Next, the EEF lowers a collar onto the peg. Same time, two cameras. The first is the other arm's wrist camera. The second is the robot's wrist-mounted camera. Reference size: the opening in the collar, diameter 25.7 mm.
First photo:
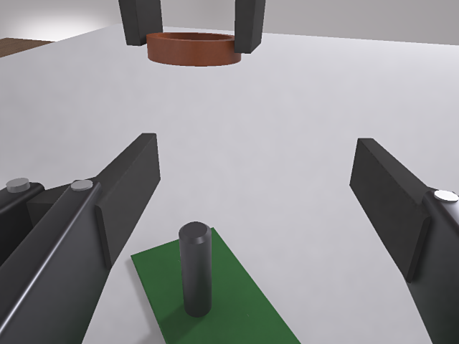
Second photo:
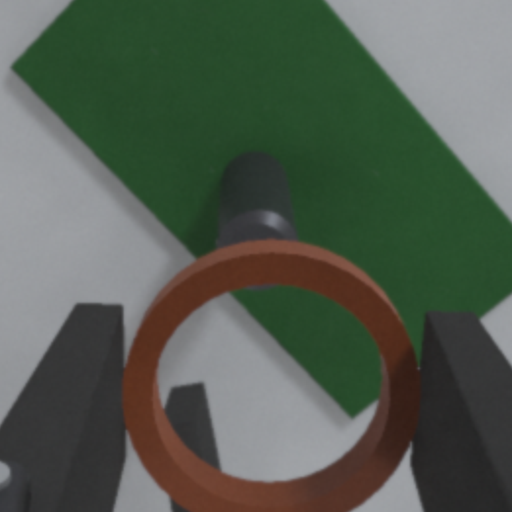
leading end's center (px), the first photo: (195, 58)
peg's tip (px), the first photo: (194, 229)
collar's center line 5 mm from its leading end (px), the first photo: (194, 43)
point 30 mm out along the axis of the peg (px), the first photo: (192, 173)
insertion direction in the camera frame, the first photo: [-0.02, 0.85, 0.53]
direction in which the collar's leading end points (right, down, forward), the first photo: [-0.04, 0.89, 0.45]
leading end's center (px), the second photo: (269, 379)
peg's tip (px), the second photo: (258, 253)
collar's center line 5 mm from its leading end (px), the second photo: (270, 393)
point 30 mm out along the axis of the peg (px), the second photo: (261, 310)
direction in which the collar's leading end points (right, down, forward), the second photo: [0.05, -0.35, 0.94]
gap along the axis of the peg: 73.3 mm
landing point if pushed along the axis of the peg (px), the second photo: (258, 215)
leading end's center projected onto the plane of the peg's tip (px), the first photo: (199, 219)
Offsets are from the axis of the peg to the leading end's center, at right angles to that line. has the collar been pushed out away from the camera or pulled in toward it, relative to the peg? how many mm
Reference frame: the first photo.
pushed out away from the camera, 6.6 mm
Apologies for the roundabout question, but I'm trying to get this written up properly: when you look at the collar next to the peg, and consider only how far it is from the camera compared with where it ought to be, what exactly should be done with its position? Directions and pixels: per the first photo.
Move it closer to the camera
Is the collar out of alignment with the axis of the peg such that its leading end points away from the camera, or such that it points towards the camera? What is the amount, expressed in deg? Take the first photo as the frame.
towards, 5°
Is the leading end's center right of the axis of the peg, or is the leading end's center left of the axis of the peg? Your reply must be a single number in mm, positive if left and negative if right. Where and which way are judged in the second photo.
-0.5
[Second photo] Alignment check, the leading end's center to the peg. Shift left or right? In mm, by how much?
left, 0.5 mm
